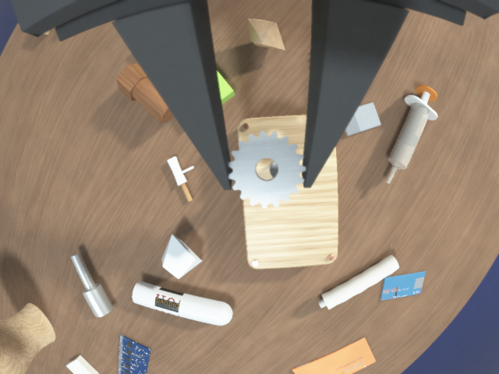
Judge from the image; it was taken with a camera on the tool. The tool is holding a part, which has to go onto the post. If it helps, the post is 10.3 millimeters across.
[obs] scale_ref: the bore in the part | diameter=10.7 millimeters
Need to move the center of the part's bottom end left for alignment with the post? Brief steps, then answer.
Leading end at (266, 168), post at (279, 170)
Gap along the axis ≈ 5.3 mm
Pushed straight on, it lands at (266, 168)
Its miss has a component of 12.8 px left
Scale that way ≈ 1.92 px/mm
Offset = 12.8 / 1.92 = 6.7 mm
=> no
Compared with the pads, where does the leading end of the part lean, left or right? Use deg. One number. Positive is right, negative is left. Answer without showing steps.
0
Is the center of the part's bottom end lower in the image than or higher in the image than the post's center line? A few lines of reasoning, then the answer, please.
Leading end at (266, 168), post at (279, 170)
Gap along the axis ≈ 5.3 mm
Pushed straight on, it lands at (266, 168)
Its miss has a component of 1.5 px up in the image
Scale that way ≈ 1.92 px/mm
Offset = 1.5 / 1.92 = 0.8 mm
=> higher
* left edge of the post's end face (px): (269, 170)
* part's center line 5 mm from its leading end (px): (266, 169)
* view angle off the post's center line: 4°
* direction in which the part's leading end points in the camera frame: [0.08, -0.11, 0.99]
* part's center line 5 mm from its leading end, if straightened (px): (266, 169)
